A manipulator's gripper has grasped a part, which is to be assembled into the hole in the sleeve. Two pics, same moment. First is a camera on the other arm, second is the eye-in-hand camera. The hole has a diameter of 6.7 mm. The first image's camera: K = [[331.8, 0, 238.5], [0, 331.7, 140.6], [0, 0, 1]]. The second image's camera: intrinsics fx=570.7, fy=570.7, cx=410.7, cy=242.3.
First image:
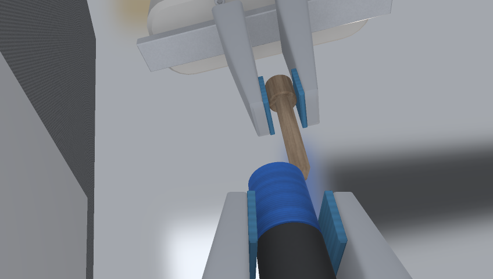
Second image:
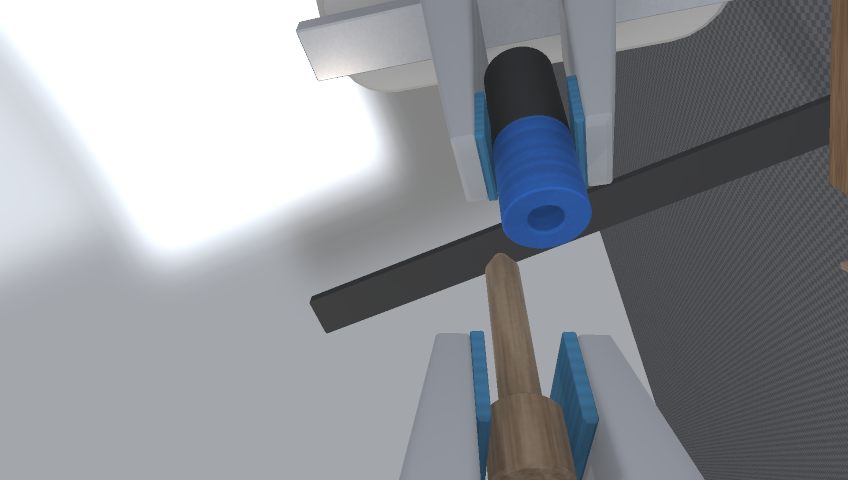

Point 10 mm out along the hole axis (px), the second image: (555, 263)
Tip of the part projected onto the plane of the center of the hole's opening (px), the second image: (498, 240)
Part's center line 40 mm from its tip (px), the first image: (280, 93)
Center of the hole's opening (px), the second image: (546, 220)
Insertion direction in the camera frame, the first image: [0.06, 0.60, -0.80]
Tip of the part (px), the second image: (500, 258)
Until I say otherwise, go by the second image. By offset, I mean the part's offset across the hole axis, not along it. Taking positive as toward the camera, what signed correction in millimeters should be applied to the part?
+3.5 mm
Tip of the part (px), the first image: (303, 179)
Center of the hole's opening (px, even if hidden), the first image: (275, 182)
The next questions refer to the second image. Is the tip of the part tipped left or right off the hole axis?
Left
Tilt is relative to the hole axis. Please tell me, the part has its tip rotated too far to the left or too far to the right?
Too far to the left.
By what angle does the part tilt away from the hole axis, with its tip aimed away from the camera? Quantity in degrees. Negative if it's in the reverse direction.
12
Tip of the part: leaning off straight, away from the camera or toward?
Away
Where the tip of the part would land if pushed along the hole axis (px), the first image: (306, 189)
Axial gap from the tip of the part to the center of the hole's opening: 4.3 mm
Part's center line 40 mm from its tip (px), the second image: (527, 450)
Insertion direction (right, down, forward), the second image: [0.01, -0.75, 0.66]
